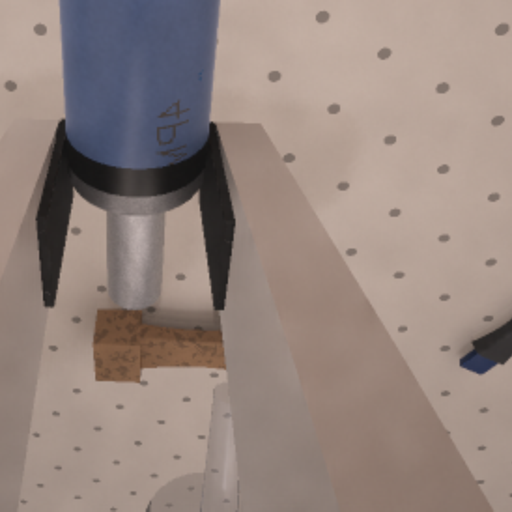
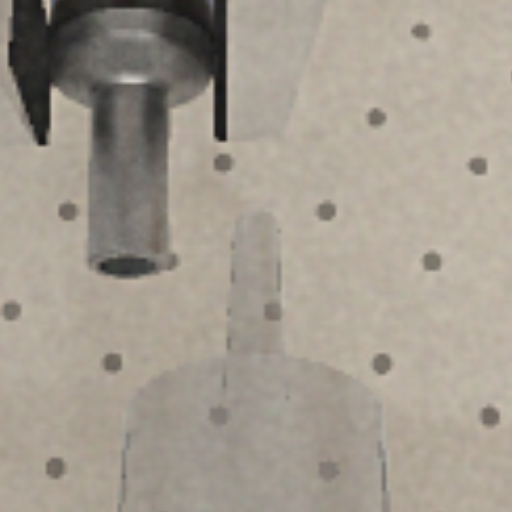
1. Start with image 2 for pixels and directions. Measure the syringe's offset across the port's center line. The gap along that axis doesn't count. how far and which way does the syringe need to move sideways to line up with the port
14 mm left
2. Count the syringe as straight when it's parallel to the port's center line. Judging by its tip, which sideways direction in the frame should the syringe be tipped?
Left
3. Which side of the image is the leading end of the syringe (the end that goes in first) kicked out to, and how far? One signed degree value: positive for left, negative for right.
-3°
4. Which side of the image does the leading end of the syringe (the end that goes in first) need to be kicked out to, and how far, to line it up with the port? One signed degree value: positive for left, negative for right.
3°
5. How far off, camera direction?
18 mm too close to the camera.
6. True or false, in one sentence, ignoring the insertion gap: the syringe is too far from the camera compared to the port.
False, it is not too far from the camera.
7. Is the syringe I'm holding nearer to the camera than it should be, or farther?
It's nearer than it should be.
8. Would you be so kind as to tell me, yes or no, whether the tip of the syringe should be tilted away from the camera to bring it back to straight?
No
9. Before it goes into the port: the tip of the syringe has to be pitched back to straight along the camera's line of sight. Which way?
Toward the lens
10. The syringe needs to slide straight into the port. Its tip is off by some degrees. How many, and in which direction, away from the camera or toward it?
20 degrees, away from the camera.
